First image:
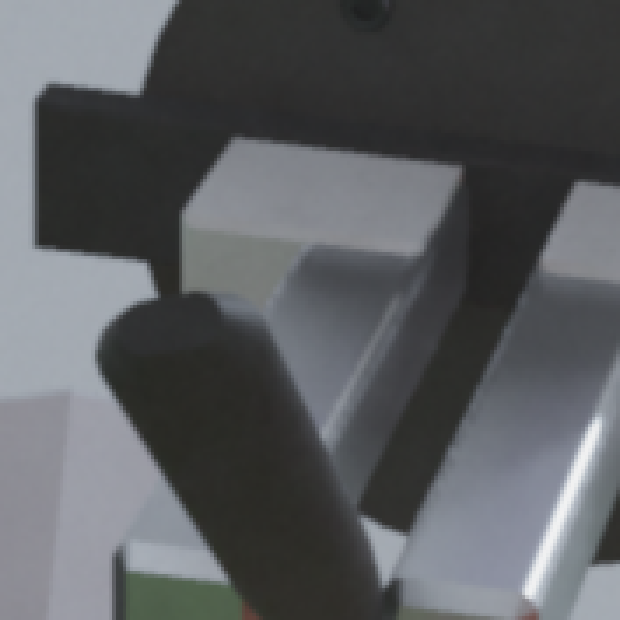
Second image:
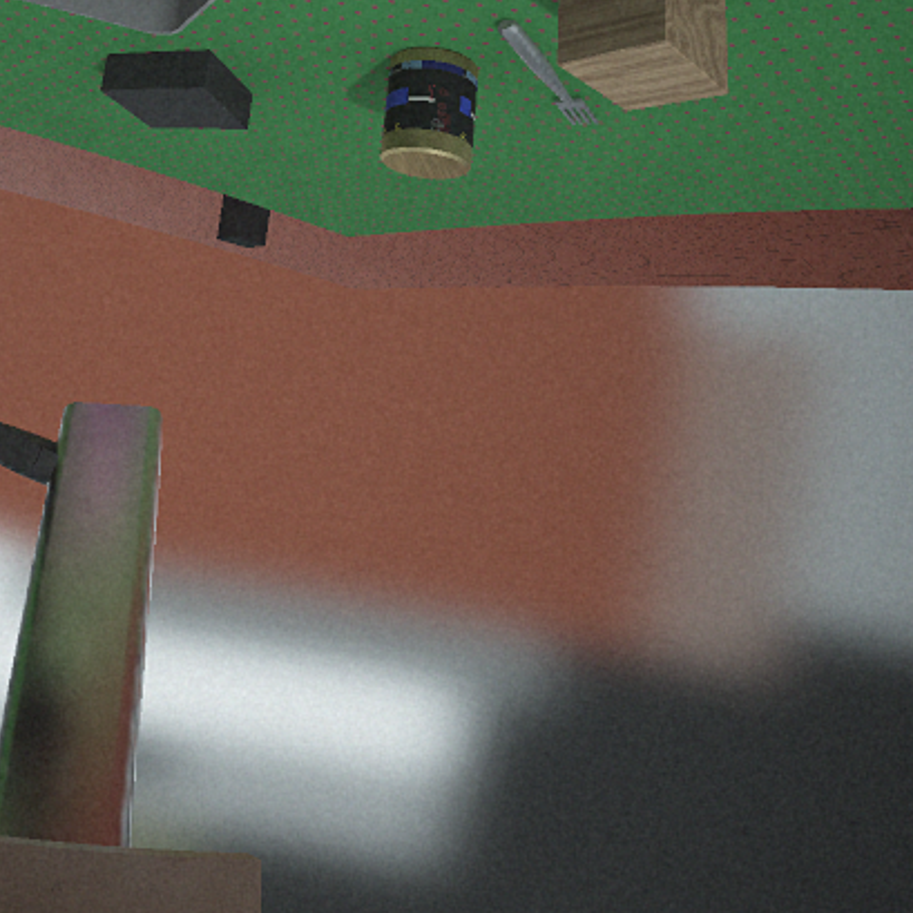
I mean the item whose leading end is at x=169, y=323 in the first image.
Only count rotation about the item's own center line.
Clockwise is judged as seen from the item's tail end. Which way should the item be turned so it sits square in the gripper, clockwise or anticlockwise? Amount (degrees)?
19 degrees anticlockwise
